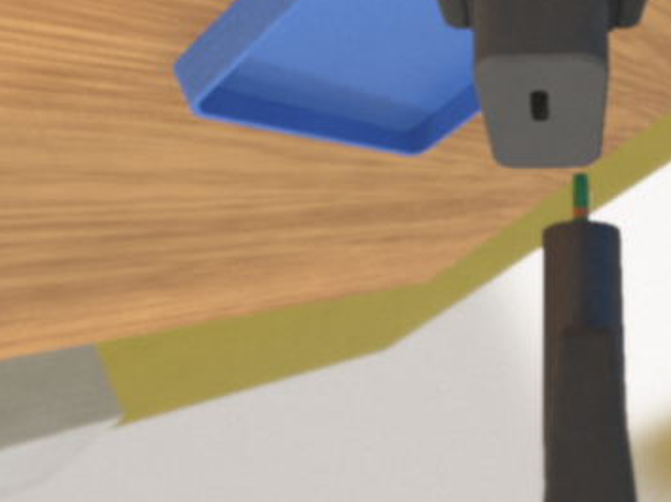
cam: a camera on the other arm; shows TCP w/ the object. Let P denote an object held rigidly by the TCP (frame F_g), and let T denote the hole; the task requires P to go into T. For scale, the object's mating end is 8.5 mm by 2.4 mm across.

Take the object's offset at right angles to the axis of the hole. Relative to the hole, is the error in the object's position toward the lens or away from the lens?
Away from the lens
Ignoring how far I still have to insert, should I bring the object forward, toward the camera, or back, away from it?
I should bring it forward.
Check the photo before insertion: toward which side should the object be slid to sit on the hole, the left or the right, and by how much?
The left, 5.9 mm
